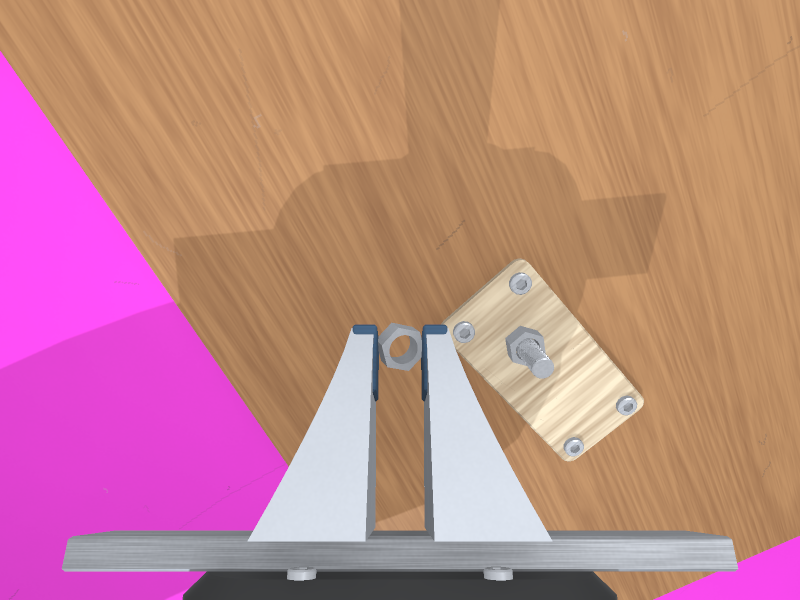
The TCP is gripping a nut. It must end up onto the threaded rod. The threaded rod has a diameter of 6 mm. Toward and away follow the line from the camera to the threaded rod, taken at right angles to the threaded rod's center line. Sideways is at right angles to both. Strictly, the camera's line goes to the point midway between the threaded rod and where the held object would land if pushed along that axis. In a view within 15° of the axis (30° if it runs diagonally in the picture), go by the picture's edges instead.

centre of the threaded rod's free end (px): (543,368)
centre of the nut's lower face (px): (396,343)
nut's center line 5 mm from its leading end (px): (403,349)
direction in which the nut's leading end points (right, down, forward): [-0.33, -0.20, 0.92]
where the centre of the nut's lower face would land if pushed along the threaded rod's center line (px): (395,339)
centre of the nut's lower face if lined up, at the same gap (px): (546,373)
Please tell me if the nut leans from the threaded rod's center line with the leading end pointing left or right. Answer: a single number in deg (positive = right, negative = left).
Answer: -15
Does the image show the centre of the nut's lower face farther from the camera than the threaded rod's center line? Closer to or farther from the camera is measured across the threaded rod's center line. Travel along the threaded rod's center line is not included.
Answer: no
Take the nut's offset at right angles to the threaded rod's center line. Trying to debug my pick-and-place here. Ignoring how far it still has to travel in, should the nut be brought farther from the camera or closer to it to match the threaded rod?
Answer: Farther
